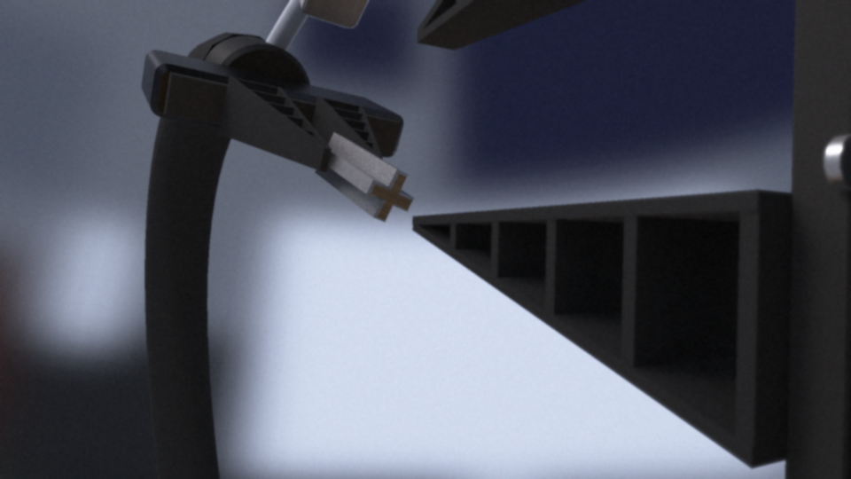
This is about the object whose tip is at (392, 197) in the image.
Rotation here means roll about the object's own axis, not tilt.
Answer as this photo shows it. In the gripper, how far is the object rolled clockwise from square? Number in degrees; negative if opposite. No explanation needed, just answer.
+14
